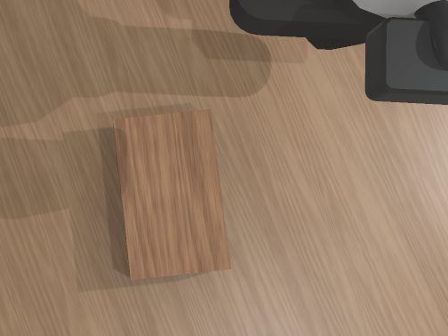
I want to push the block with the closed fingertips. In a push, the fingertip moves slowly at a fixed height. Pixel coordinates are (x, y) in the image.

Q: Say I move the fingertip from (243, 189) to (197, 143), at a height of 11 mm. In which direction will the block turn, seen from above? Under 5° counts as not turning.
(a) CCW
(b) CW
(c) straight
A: a
